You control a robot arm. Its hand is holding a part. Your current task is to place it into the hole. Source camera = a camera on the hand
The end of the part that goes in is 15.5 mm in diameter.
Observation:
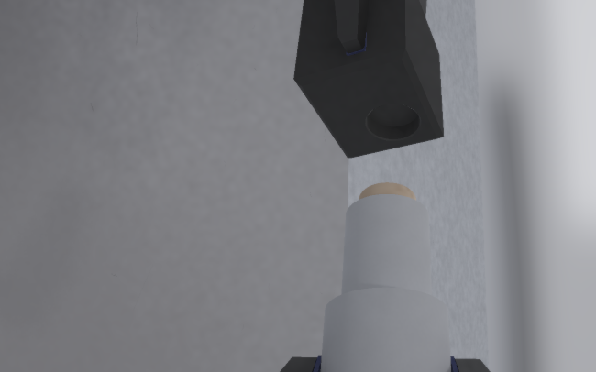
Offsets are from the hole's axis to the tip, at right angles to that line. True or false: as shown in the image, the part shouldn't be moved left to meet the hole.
True
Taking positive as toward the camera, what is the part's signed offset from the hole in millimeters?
+16.9 mm
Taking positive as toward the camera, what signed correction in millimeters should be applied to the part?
-16.9 mm
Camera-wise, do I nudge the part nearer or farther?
farther
